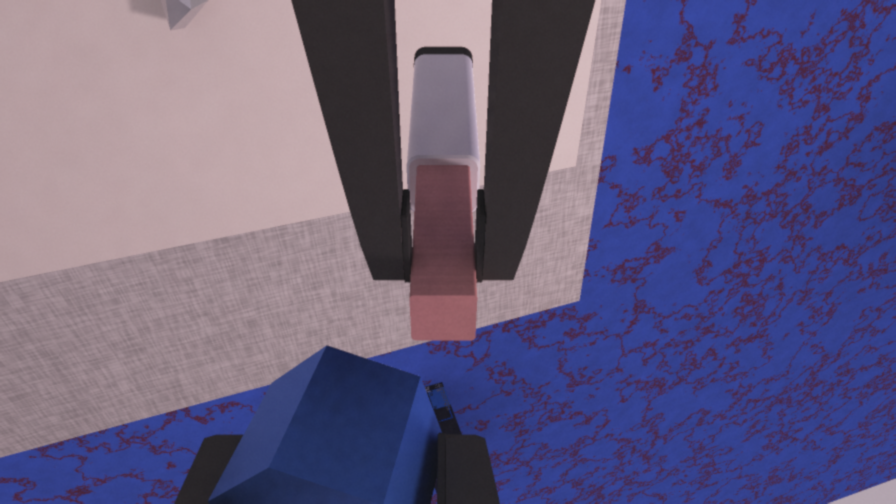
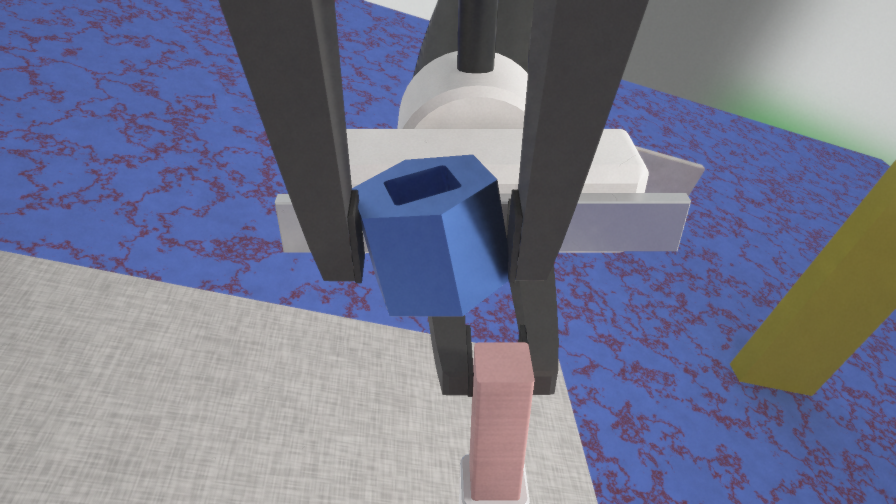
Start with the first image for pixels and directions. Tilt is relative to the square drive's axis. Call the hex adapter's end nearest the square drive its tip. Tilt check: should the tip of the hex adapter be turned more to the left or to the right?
left
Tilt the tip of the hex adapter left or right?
Left
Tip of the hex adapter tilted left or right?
Right
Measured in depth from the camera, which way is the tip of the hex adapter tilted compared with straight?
Away from the camera
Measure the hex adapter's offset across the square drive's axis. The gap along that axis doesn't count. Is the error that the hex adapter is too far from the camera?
No
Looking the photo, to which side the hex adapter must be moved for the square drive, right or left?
Right
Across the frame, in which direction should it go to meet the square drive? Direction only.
right
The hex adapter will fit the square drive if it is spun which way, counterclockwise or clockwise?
clockwise
